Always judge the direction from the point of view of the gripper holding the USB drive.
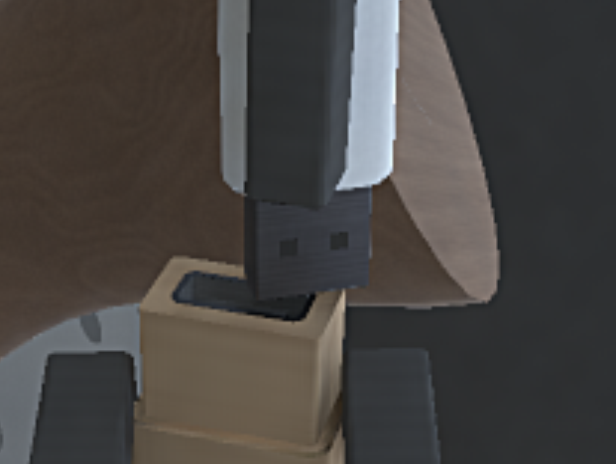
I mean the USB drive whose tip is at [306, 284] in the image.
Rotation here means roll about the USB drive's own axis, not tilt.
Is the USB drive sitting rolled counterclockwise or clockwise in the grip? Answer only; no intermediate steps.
Counterclockwise
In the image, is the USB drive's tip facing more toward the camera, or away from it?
Away
